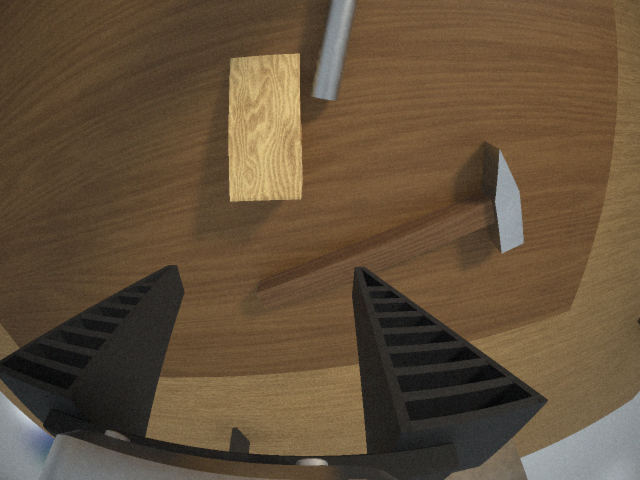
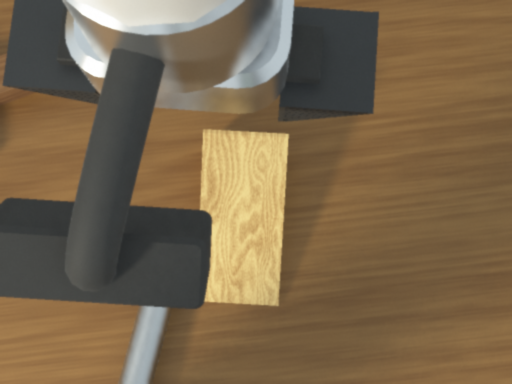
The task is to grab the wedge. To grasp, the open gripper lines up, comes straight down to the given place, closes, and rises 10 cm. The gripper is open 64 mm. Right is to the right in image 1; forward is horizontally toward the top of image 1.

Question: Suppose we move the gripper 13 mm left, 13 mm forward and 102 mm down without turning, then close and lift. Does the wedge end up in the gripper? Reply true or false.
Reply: false

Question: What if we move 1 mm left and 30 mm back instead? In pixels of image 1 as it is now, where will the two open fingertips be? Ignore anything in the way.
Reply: (197, 333) and (346, 337)

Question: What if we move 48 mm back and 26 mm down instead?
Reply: (219, 321) and (341, 323)

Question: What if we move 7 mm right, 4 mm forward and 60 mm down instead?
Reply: (231, 203) and (353, 203)

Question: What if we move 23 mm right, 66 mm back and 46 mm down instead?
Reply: (269, 319) and (375, 318)
